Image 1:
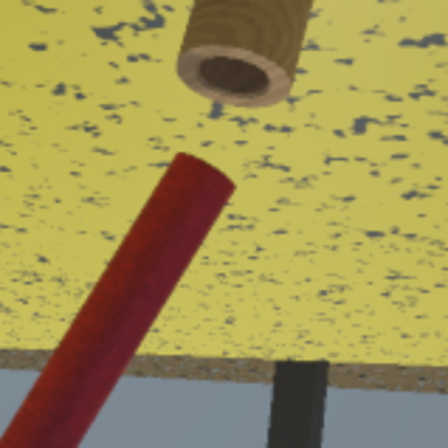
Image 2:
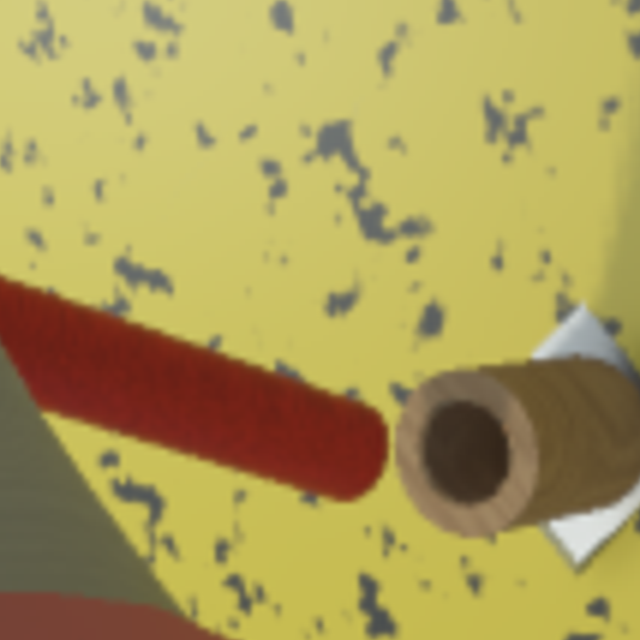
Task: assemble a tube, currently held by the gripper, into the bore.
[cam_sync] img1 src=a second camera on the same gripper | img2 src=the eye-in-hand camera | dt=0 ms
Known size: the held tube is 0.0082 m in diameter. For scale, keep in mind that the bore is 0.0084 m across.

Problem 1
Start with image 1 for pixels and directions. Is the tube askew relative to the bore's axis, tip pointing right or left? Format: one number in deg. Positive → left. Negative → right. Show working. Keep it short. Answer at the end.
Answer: Tip at (205, 171)
30 mm back along its center line: (72, 388)
If it were straight, that would be at (140, 412)
The difference has a component of 73.1 px left
At about 8.87 px/mm, that's 73.1 / 8.87 = 8.2 mm
Its tail end leans asin(8.2 / 30) = 16° that way, so its tip points right
Answer: -16
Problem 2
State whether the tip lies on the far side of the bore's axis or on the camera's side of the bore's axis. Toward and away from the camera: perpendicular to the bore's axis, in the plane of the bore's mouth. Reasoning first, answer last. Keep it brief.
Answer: Image 1: tip at (205, 171), bore at (232, 78)
Image 2: tip at (349, 452), bore at (464, 453)
Let g be the gap along the axis, d the offset away from image 1's camera, and s the offset to the right in image 1
s ≈ -0.2 mm
In image 1 it looks 11.2 mm out along the axis: 0.88 g + 0.48 d = 11.2
In image 2 it looks 8.8 mm out along the axis: 0.56 g + 0.76 d + 0.33 s = 8.8
Solving: g = 10.6 mm, d = 3.8 mm
Answer: Far side
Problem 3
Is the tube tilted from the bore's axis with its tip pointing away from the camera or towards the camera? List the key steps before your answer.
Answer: If it were straight, the tube would be seen about 66° from end-on
It's seen about 76° from end-on
Its tail end leans 76 - 66 = 10° away from the camera, so its tip points towards the camera
Answer: Towards
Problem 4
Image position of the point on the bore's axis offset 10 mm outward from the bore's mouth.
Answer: (212, 153)
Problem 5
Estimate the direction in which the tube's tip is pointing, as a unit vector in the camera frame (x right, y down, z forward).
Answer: [0.53, -0.85, 0.08]
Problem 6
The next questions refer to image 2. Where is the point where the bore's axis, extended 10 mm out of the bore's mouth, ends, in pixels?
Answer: (392, 465)
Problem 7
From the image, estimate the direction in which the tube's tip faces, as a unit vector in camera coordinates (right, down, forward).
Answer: [0.73, 0.27, 0.62]
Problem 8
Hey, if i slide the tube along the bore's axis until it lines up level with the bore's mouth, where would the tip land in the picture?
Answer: (426, 439)
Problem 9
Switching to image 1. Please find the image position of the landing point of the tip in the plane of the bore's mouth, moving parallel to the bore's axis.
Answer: (227, 92)
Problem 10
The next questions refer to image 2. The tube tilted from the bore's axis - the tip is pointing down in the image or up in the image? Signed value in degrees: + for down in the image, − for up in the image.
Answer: 18
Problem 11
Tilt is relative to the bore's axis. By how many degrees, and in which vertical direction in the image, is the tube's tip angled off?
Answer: 18° down
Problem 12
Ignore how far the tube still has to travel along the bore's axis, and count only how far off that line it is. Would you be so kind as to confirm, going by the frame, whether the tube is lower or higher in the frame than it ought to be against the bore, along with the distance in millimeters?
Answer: Higher, 1.6 mm
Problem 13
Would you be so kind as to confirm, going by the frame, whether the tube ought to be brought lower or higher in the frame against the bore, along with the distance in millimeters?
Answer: Lower, 1.6 mm
